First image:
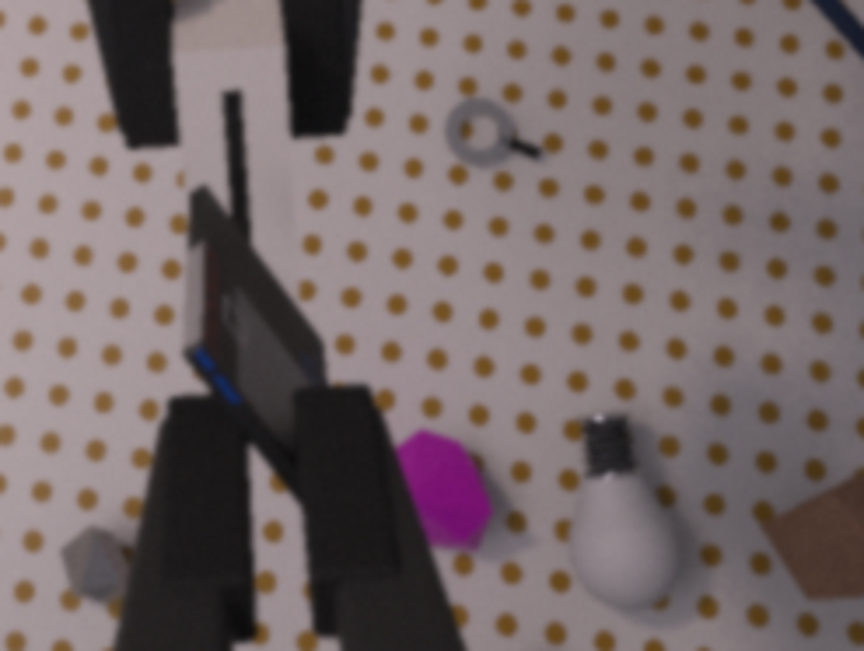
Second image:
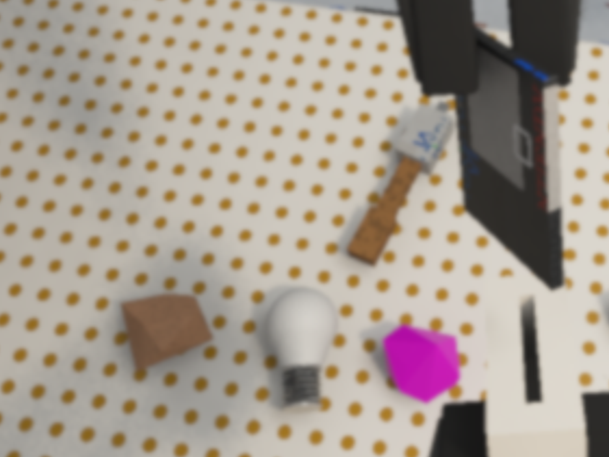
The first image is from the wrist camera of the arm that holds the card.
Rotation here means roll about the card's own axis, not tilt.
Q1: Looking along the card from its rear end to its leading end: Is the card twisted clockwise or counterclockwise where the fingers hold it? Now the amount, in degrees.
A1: 30 degrees counterclockwise
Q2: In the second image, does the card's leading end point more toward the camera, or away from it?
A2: away
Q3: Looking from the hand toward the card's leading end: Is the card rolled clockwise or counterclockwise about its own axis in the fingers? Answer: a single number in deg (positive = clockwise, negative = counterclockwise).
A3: -30
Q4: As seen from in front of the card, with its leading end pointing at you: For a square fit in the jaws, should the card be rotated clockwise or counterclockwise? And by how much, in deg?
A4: 30 degrees counterclockwise
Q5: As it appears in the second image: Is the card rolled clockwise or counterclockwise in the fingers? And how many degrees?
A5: 30 degrees counterclockwise
